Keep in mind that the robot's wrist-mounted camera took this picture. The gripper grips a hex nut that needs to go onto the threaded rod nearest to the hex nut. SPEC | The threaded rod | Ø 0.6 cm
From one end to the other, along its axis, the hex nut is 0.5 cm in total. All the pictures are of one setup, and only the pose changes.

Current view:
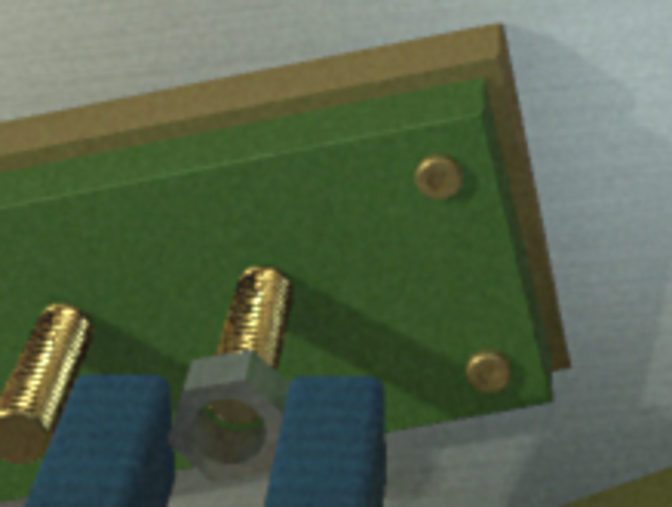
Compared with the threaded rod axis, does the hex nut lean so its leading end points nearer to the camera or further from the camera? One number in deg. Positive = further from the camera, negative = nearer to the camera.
0
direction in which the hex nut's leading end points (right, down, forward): [0.02, -0.33, 0.94]

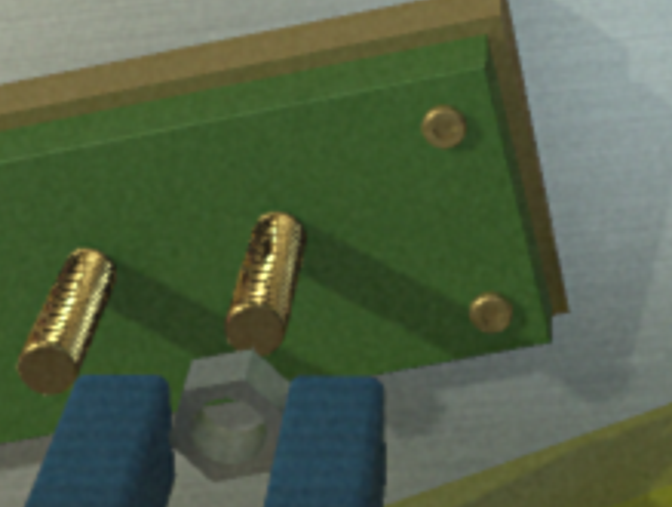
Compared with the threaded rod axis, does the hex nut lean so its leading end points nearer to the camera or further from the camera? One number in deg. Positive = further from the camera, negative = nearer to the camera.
0
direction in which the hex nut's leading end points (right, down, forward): [0.02, -0.33, 0.94]
